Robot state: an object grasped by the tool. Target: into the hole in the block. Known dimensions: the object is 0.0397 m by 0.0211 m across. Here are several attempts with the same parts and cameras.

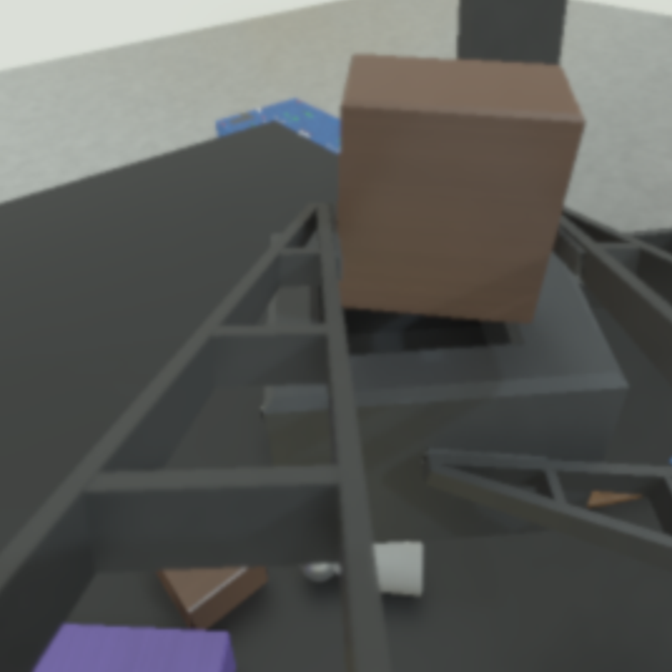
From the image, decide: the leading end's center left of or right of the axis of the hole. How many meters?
Right, 0.0046 m
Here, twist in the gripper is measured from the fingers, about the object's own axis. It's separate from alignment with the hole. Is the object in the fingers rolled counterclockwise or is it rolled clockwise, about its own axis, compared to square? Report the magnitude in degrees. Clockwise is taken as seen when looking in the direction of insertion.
Clockwise, 9°

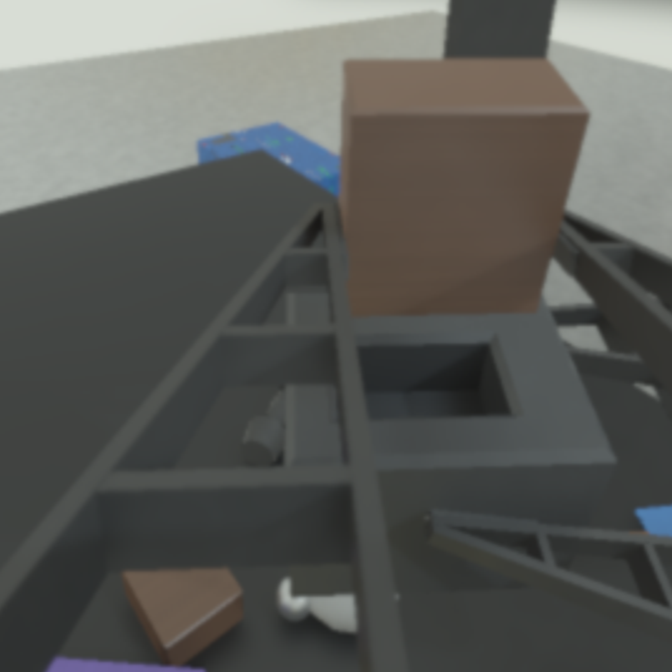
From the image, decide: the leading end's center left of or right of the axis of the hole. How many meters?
0.0000 m
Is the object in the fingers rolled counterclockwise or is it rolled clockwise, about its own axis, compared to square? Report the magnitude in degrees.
0°

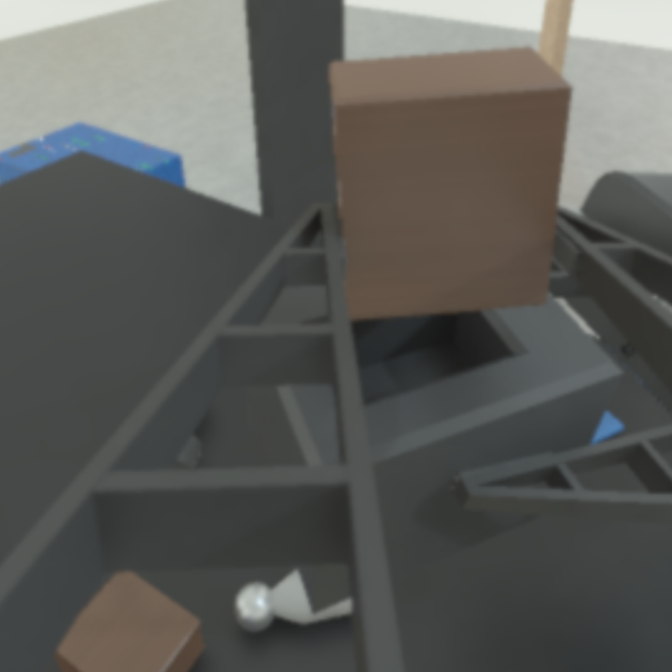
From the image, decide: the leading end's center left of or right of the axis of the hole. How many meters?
Right, 0.0037 m
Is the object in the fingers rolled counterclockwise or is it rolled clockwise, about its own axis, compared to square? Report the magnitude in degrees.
0°

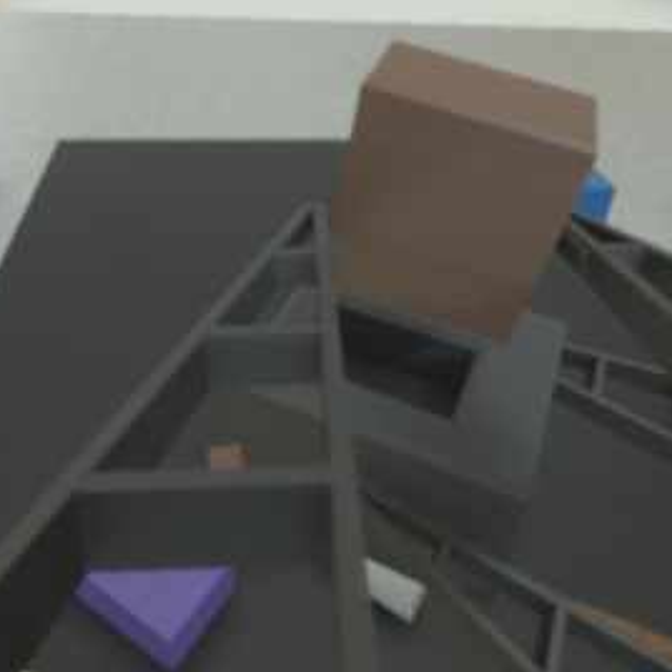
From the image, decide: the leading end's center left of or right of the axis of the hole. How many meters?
Right, 0.0059 m
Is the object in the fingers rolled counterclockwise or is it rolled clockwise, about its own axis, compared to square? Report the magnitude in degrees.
Clockwise, 21°

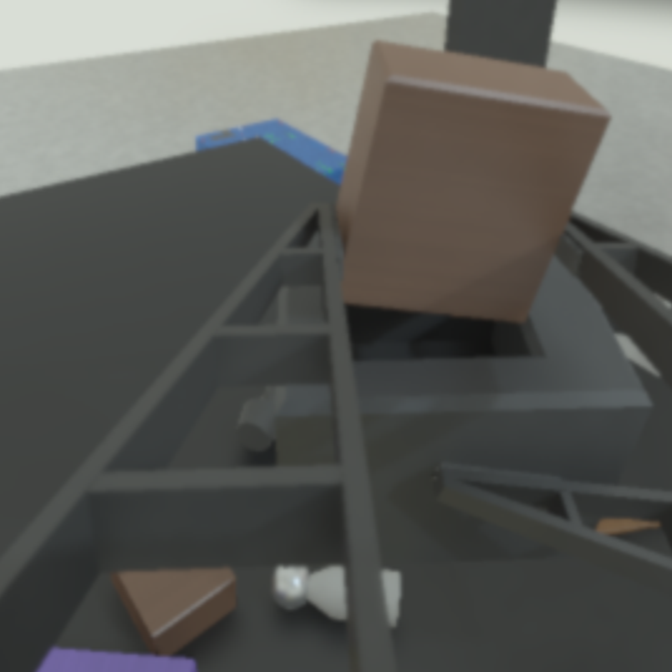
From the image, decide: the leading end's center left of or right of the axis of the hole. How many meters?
Left, 0.0019 m
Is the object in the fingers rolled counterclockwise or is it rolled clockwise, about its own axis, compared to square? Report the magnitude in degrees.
0°

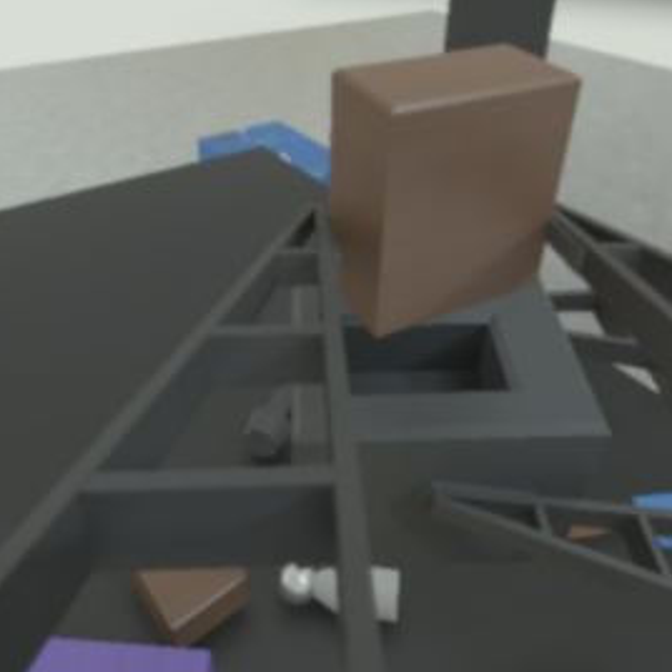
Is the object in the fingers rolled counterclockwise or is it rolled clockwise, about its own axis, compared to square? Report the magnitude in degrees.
Counterclockwise, 24°

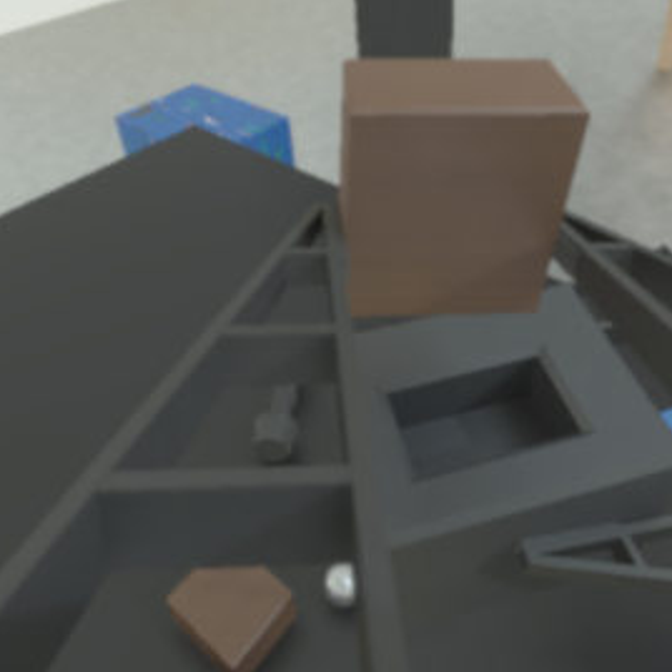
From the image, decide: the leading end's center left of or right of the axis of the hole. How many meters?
Left, 0.0141 m
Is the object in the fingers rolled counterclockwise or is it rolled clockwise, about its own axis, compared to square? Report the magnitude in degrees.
0°

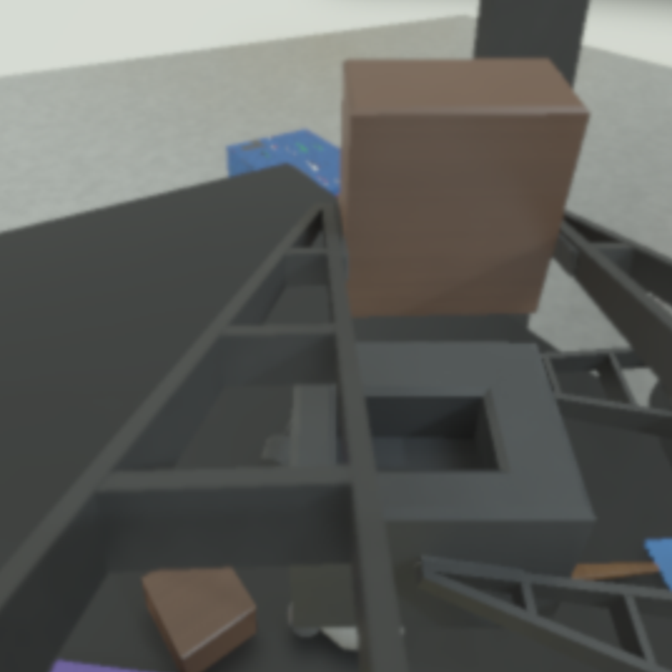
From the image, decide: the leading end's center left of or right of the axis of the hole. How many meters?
Left, 0.0002 m
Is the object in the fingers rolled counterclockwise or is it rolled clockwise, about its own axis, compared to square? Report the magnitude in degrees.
0°
